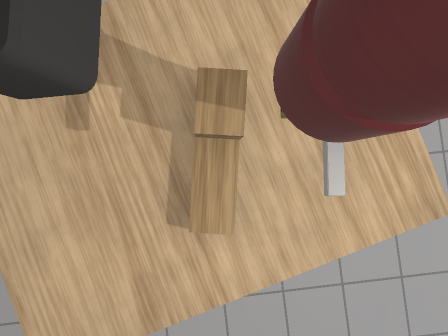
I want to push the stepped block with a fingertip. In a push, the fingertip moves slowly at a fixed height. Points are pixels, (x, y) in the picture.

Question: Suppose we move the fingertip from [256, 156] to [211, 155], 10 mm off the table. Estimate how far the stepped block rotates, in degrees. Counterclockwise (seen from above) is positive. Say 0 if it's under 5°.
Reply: -31
